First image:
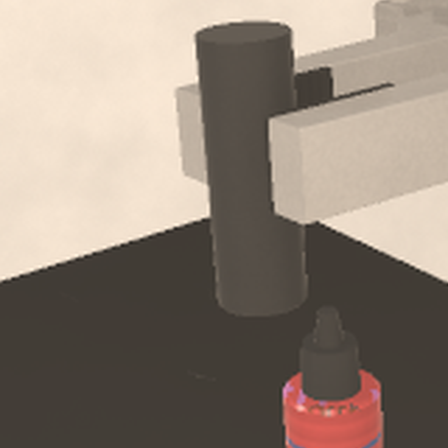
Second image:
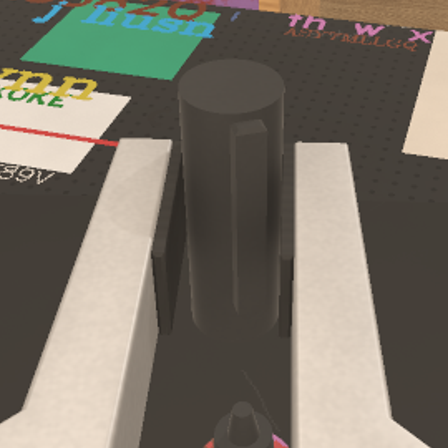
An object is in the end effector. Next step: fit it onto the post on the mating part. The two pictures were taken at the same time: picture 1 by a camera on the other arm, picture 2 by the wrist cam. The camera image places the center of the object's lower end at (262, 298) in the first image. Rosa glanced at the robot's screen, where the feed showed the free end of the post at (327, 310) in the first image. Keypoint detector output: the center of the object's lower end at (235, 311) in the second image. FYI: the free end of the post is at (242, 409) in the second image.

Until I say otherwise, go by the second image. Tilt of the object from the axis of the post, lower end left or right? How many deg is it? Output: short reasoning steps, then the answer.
Lower end at (235, 311)
30 mm back along its center line: (232, 147)
If it were straight, that would be at (227, 145)
The difference has a component of 5.1 px right
At about 7.77 px/mm, that's 5.1 / 7.77 = 0.7 mm
Its tail end leans asin(0.7 / 30) = 1° that way, so its lower end points left
So: left, 1 degree

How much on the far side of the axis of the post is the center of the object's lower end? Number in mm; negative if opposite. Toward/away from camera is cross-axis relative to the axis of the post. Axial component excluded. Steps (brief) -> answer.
The second image: lower end at (235, 311), post at (242, 409)
The first image: lower end at (262, 298), post at (327, 310)
Let g be the gap along the axis, d the offset away from the second image's camera, and s the offset to the right in the second image
s ≈ -0.3 mm
In the second image it looks 14.2 mm out along the axis: 0.63 g + 0.78 d = 14.2
In the first image it looks 2.2 mm out along the axis: 0.9 g - 0.29 d + 0.33 s = 2.2
Solving: g = 6.7 mm, d = 12.8 mm
So: +12.8

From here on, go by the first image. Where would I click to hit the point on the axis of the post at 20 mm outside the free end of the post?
(321, 188)

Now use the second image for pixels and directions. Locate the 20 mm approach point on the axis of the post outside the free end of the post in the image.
(237, 308)

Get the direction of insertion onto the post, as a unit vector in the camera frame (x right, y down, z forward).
[0.01, 0.80, 0.60]

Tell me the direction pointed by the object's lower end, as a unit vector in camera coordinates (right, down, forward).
[-0.02, 0.79, 0.61]

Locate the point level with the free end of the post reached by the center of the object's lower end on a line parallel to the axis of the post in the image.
(237, 343)

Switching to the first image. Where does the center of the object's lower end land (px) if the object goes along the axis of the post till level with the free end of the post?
(265, 339)
